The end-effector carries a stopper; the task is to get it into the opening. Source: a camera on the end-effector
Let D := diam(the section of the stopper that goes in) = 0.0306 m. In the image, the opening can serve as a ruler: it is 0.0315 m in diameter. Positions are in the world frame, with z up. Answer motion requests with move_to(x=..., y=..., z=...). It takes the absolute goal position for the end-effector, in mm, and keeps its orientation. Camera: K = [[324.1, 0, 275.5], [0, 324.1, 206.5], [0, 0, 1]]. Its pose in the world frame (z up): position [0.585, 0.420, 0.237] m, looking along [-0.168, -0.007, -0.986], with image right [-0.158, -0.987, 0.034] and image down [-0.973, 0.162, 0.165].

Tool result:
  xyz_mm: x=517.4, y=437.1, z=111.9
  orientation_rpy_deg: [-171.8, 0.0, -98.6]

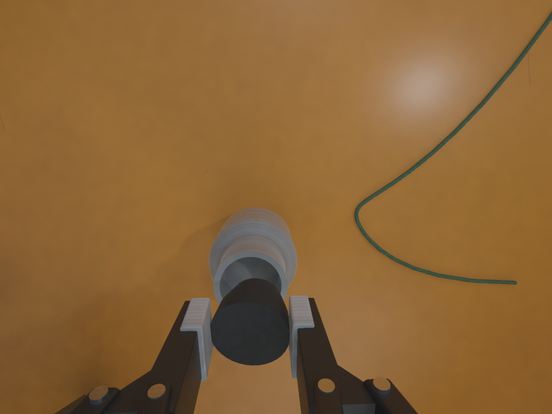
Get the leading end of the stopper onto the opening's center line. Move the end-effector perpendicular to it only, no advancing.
move_to(x=517.9, y=440.5, z=111.9)
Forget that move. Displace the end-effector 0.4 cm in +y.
move_to(x=517.4, y=441.1, z=111.9)
